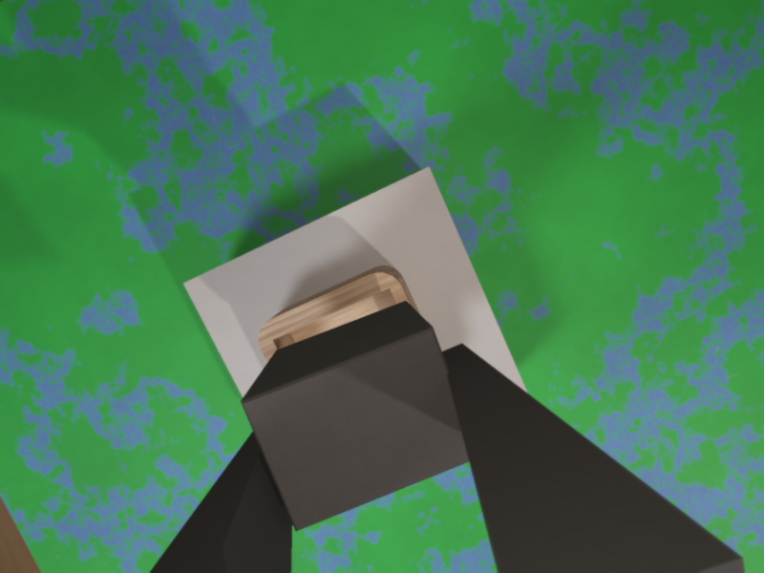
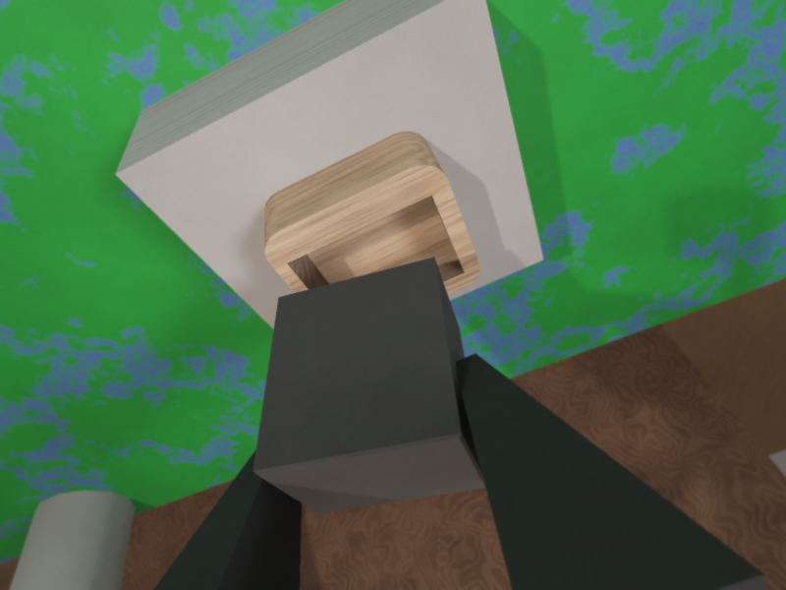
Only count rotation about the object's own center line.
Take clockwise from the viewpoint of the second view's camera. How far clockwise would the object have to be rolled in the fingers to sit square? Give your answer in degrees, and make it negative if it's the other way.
-4
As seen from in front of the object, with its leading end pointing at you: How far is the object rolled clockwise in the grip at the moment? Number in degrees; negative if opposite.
-4
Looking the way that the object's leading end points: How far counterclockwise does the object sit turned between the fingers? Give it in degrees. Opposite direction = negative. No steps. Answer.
-4
